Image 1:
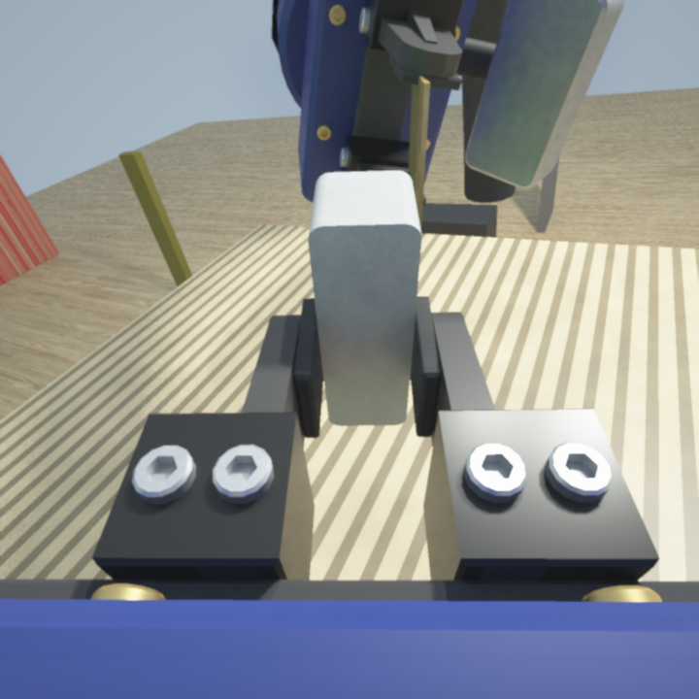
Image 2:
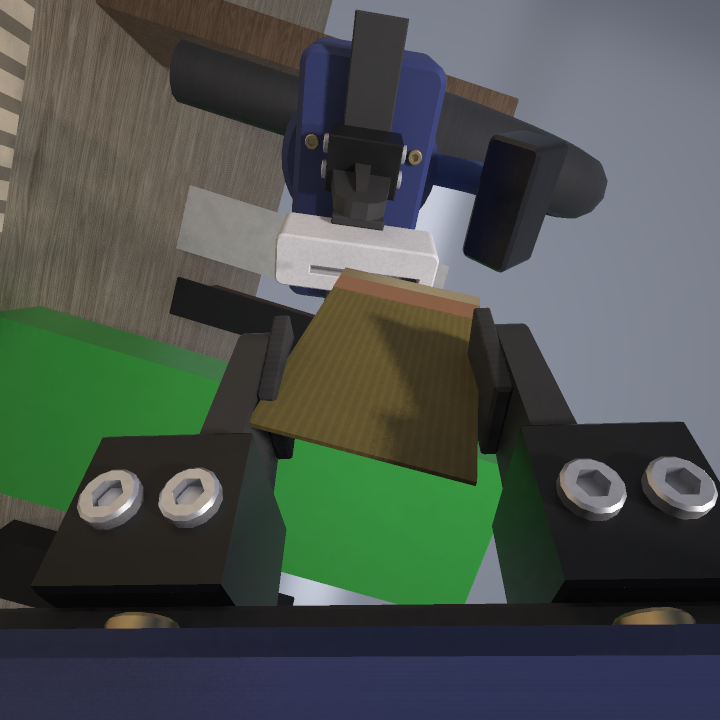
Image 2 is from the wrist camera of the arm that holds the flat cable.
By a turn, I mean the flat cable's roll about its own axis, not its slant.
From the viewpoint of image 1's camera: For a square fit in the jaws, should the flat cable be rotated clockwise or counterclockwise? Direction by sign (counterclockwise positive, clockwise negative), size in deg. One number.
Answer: -11
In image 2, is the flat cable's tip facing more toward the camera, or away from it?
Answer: Away
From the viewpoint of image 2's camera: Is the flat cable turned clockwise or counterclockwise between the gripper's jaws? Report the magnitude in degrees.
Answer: 11° clockwise
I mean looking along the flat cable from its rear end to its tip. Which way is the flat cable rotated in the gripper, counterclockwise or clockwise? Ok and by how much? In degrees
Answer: 11° clockwise
